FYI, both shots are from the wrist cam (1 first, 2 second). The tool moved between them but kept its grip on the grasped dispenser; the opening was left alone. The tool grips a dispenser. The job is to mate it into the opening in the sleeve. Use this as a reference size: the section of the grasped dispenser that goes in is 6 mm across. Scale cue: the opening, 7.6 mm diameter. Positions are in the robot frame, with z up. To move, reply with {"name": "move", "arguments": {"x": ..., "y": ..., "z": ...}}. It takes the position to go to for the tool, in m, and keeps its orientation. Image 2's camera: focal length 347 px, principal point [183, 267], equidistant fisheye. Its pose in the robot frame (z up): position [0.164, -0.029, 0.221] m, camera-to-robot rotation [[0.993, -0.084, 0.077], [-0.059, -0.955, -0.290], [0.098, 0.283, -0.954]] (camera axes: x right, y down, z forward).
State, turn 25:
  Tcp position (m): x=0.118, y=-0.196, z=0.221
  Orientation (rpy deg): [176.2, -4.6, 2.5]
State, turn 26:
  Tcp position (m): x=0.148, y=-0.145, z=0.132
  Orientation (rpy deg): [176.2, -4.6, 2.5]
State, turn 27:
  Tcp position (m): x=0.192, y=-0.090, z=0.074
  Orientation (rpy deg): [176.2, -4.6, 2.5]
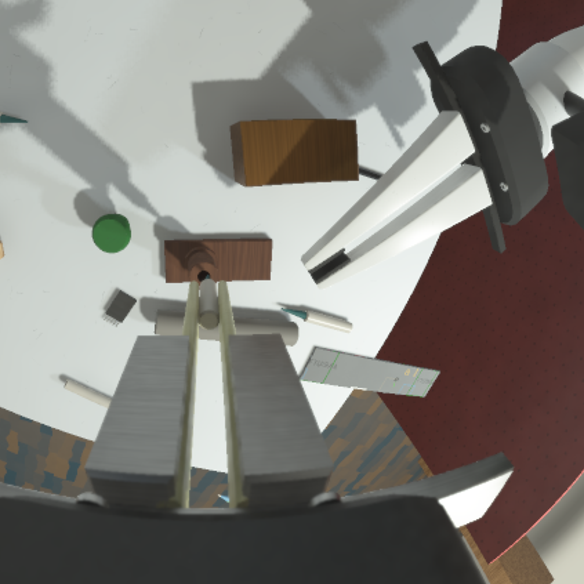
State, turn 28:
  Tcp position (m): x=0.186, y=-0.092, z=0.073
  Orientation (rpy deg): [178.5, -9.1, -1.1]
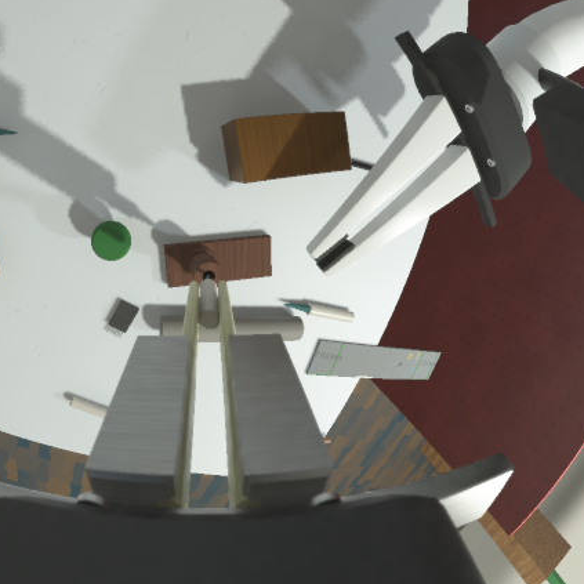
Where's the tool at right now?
x=0.186, y=-0.092, z=0.073
